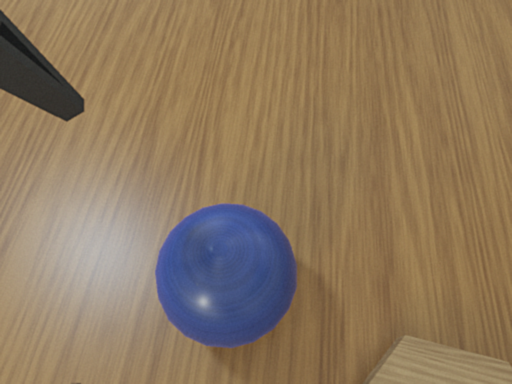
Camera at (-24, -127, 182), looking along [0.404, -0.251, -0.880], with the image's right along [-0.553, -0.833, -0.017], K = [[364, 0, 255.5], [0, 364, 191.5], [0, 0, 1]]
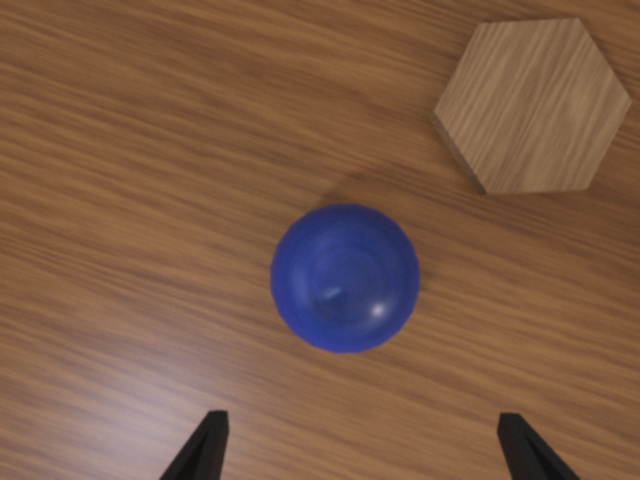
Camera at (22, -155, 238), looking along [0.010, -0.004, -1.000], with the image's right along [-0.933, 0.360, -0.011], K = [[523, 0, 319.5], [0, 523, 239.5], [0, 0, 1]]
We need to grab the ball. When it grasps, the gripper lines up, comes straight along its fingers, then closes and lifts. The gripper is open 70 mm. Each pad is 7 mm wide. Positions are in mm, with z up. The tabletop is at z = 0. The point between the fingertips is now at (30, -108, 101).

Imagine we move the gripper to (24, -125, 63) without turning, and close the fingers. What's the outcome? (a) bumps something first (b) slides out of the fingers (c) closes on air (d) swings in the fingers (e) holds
c

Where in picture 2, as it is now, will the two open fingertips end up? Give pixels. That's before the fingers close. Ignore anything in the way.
(246, 326) and (456, 328)
